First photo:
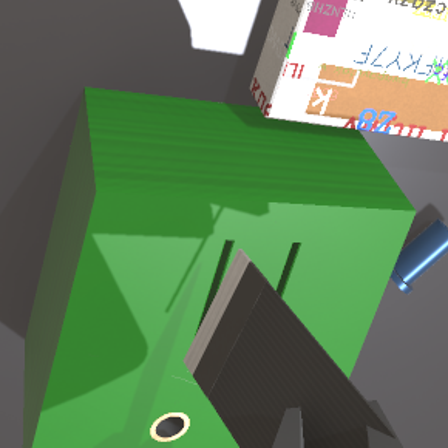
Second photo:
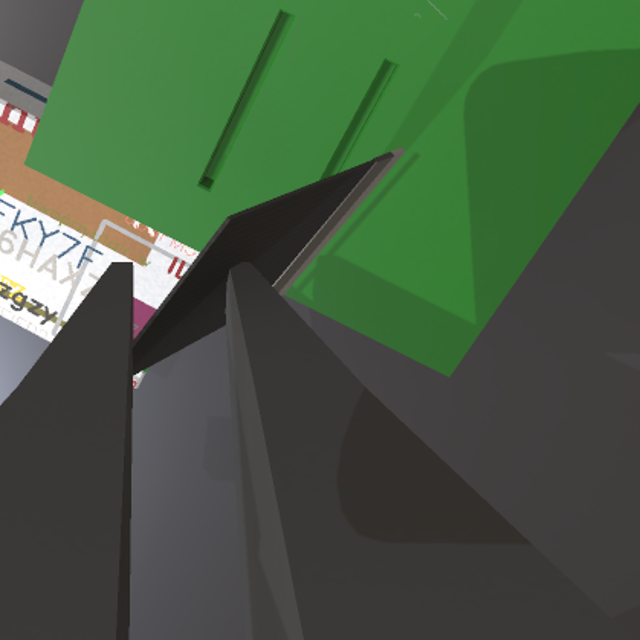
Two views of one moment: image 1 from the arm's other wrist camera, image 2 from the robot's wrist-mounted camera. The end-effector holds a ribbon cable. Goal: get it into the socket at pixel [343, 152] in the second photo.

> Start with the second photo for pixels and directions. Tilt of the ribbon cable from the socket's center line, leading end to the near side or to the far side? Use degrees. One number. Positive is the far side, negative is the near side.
5

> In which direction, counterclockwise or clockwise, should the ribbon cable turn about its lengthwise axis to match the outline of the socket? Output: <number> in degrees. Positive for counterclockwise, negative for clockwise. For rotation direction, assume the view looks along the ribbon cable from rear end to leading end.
10

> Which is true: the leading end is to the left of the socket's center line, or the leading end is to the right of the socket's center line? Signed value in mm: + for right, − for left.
2.8

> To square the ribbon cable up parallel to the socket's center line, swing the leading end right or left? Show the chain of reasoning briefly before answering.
Leading end at (340, 224)
30 mm back along its center line: (235, 274)
If it were straight, that would be at (309, 324)
The difference has a component of 85.4 px left
At about 8.53 px/mm, that's 85.4 / 8.53 = 10.0 mm
Its rear end leans asin(10.0 / 30) = 19° that way, so its leading end points right
Answer: left

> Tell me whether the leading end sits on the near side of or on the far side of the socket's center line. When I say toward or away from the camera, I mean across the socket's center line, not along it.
far side

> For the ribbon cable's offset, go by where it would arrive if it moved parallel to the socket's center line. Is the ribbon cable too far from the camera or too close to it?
Too far from the camera, by 6.7 mm.
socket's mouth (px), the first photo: (212, 295)
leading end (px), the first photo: (211, 305)
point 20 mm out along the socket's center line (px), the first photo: (232, 366)
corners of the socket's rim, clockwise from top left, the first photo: (226, 240), (233, 241), (199, 346), (192, 347)
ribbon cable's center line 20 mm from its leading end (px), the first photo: (265, 379)
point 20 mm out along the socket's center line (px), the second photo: (324, 204)
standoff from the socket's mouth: 9.8 mm
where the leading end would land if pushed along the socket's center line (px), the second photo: (348, 198)
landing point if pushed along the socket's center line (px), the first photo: (202, 273)

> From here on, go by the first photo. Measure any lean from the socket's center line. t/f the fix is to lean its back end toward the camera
true
